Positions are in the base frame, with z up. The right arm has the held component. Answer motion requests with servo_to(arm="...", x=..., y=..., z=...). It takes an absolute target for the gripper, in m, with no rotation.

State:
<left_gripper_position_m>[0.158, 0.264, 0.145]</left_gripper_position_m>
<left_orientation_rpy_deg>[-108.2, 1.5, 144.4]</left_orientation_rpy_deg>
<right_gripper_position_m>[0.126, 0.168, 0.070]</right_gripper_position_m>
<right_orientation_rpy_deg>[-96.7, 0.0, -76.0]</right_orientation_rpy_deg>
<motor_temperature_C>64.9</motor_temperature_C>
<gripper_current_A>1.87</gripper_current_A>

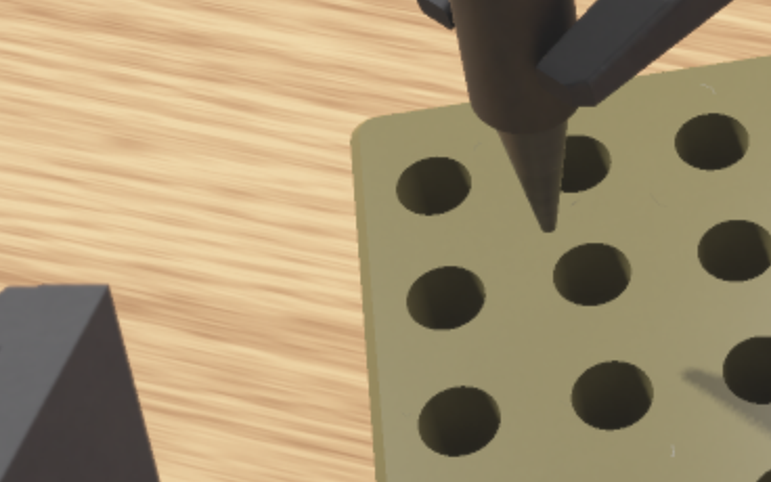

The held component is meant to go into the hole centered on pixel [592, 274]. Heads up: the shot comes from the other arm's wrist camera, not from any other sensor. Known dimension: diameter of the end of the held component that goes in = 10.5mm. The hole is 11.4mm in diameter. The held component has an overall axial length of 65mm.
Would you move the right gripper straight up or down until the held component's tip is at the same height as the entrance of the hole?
servo_to(arm="right", x=0.126, y=0.168, z=0.048)
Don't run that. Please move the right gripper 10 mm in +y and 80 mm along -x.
servo_to(arm="right", x=0.046, y=0.178, z=0.070)
